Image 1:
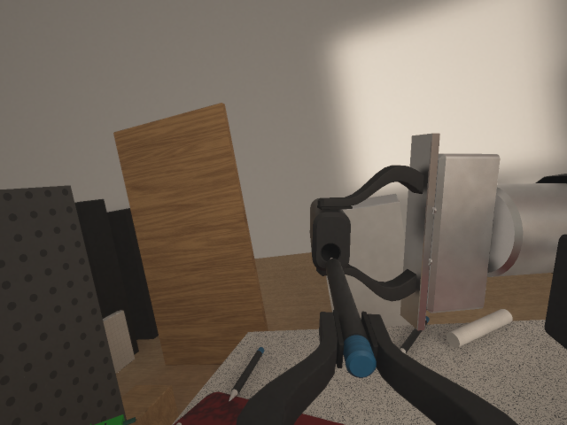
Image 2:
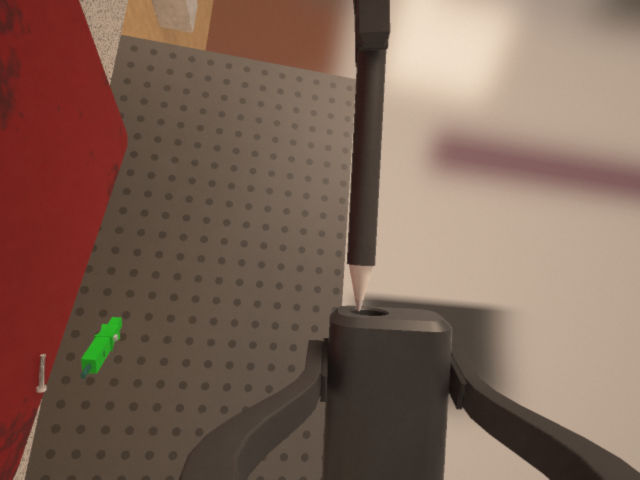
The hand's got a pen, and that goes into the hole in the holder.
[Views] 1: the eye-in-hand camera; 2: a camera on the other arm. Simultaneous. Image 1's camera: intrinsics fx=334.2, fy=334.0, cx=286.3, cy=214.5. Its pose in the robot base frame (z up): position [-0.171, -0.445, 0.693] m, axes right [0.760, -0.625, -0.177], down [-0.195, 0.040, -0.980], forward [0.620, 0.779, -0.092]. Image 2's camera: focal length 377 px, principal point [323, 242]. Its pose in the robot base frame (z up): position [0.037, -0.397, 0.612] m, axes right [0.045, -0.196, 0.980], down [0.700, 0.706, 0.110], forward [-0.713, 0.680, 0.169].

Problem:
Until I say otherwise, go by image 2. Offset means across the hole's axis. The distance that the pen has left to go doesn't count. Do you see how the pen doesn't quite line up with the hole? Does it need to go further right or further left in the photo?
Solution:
It needs to go further right.

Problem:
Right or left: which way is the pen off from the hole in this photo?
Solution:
It's off to the left.

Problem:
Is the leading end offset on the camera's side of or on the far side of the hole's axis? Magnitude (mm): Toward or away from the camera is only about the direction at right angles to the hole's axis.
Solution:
0.7 mm to the camera's side

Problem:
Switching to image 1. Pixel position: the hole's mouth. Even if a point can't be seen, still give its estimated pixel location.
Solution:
[330, 253]

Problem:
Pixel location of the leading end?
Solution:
[331, 258]

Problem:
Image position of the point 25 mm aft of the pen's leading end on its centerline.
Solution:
[335, 272]

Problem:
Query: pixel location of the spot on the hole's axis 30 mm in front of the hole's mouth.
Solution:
[335, 269]

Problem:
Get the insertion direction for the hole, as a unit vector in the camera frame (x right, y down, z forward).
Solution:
[0.05, -0.17, 0.98]

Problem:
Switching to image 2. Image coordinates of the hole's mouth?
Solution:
[368, 311]

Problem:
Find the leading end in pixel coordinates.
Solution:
[358, 310]

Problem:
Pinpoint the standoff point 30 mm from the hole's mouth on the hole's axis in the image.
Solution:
[373, 215]

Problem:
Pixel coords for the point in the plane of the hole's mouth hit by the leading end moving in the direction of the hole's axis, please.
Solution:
[358, 311]

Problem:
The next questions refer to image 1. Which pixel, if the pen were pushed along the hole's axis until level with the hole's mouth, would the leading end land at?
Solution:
[331, 258]

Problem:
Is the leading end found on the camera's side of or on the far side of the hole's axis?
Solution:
far side

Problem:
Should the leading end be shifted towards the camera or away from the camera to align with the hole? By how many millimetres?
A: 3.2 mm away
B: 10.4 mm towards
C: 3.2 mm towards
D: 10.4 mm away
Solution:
C
